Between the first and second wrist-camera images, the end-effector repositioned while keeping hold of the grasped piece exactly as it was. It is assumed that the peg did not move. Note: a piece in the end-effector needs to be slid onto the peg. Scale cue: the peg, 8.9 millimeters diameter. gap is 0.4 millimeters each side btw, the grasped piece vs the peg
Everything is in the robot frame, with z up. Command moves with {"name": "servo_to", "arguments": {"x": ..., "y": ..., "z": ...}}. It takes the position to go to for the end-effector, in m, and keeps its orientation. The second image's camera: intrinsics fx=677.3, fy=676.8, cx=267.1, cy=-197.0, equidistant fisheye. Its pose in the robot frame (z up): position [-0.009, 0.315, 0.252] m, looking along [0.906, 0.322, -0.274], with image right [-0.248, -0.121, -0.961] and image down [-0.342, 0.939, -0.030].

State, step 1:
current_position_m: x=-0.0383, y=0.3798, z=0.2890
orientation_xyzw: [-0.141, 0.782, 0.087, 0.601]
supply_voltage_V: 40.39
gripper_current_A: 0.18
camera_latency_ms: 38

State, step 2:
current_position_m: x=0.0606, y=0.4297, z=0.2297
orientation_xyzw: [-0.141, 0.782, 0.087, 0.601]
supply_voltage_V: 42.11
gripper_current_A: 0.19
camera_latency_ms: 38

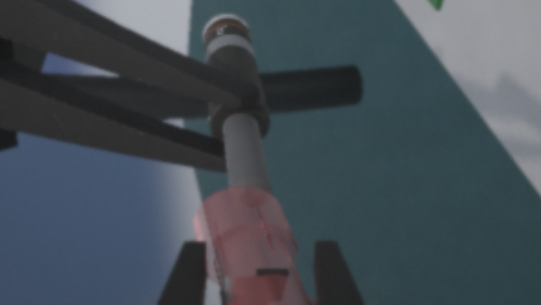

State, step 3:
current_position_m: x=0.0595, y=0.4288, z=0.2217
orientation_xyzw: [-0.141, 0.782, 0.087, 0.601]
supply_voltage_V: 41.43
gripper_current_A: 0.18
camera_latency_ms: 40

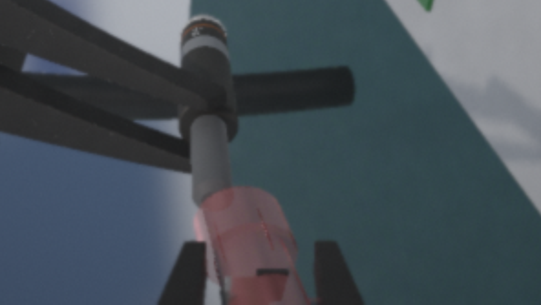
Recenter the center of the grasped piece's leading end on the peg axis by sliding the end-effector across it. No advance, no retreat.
{"name": "servo_to", "arguments": {"x": 0.0603, "y": 0.4287, "z": 0.2263}}
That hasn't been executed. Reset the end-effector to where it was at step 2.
{"name": "servo_to", "arguments": {"x": 0.0606, "y": 0.4297, "z": 0.2297}}
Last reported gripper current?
0.18 A
